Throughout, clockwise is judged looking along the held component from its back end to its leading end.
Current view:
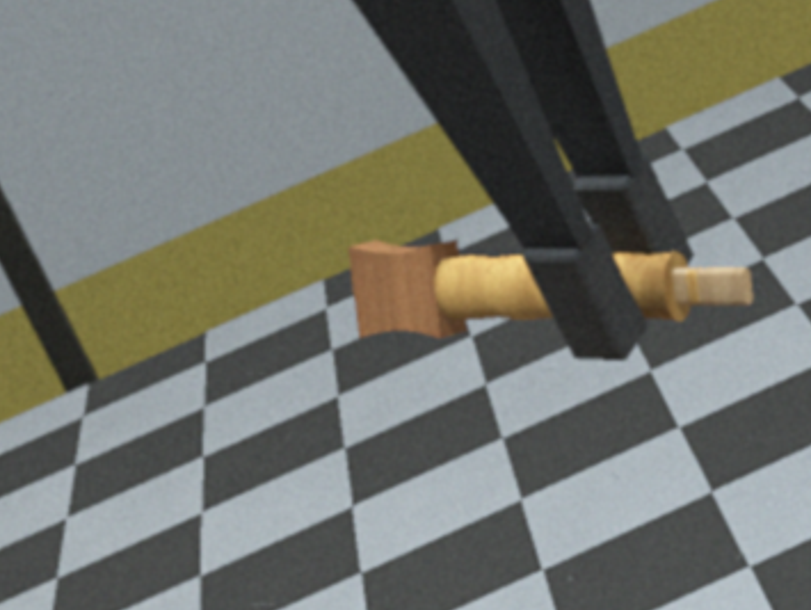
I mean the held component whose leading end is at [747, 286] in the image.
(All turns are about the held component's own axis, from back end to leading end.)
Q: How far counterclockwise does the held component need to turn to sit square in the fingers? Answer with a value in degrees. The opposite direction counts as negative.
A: -32
